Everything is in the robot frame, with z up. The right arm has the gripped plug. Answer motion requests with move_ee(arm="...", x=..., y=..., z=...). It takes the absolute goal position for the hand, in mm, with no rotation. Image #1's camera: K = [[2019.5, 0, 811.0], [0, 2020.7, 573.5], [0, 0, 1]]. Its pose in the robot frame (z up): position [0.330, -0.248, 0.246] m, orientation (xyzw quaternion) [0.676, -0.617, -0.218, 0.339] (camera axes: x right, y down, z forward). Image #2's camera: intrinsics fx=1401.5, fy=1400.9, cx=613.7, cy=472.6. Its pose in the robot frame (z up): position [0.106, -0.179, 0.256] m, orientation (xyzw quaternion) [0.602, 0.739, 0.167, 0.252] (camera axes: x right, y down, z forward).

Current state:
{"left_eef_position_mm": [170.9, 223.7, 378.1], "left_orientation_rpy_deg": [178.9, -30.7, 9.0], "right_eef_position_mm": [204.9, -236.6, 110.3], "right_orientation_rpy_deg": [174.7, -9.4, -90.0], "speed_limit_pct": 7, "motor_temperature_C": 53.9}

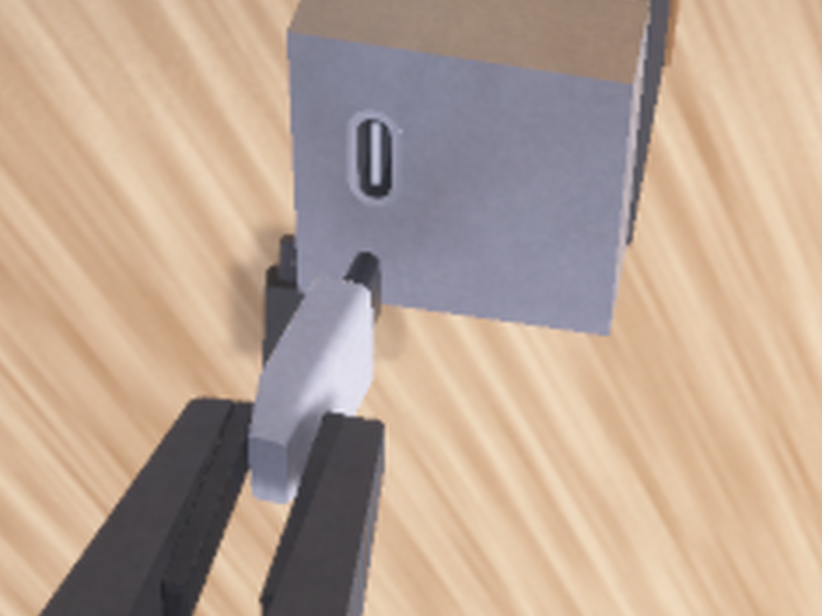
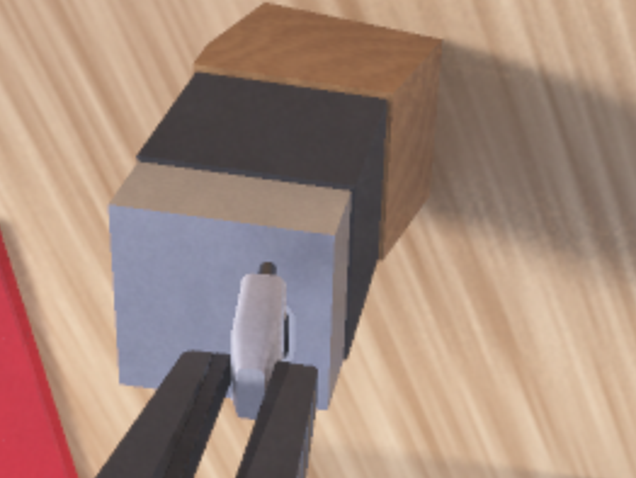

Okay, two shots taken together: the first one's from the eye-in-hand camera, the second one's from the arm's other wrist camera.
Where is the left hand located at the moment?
[170.9, 223.7, 378.1]
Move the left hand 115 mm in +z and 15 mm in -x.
move_ee(arm="left", x=155.9, y=223.7, z=493.1)
